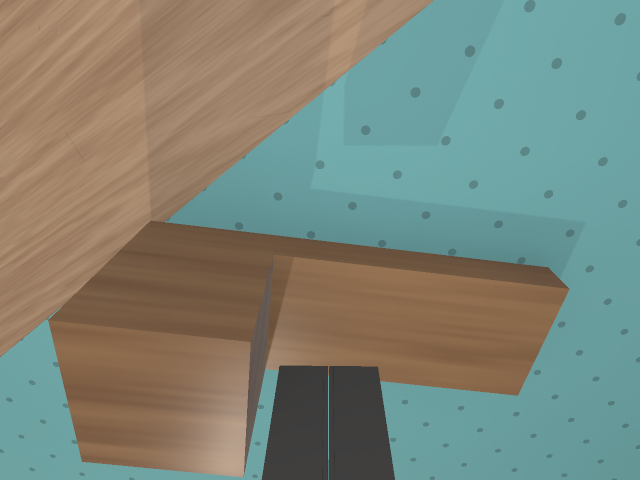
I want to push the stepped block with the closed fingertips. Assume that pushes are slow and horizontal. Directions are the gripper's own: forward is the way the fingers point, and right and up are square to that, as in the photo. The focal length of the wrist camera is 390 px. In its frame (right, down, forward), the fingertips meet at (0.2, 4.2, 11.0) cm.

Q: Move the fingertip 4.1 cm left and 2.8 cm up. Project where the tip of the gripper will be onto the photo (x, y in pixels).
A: (167, 304)

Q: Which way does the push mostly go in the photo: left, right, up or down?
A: left

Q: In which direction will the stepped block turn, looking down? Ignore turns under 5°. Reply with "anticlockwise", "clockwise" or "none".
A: anticlockwise

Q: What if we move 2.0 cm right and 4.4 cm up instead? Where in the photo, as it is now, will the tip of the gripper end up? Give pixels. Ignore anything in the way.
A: (417, 251)

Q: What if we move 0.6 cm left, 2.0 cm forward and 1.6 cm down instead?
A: (312, 375)
